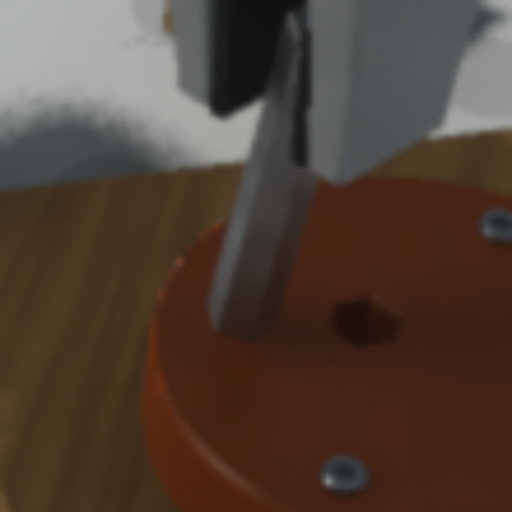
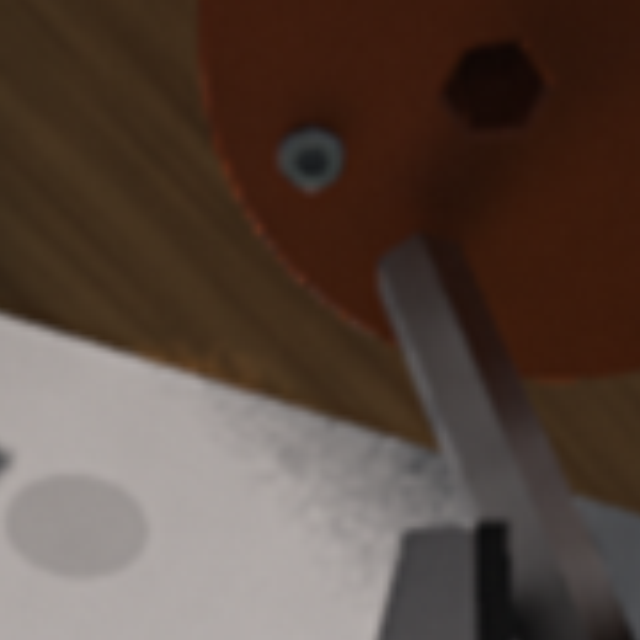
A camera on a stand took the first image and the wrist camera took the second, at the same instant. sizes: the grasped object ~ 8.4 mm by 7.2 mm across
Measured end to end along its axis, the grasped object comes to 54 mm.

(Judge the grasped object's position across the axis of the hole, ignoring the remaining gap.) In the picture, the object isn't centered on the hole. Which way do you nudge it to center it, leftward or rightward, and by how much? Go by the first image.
Rightward, 14.6 mm

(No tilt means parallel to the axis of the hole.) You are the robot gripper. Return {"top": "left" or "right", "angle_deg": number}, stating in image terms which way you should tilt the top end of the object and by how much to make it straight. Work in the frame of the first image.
{"top": "left", "angle_deg": 5}

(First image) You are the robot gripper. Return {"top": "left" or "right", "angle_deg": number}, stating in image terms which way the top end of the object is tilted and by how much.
{"top": "right", "angle_deg": 5}

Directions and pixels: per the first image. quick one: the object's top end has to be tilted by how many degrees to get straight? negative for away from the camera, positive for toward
-10°

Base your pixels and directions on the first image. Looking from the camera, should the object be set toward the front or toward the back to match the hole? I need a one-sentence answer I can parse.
It should be set toward the back.
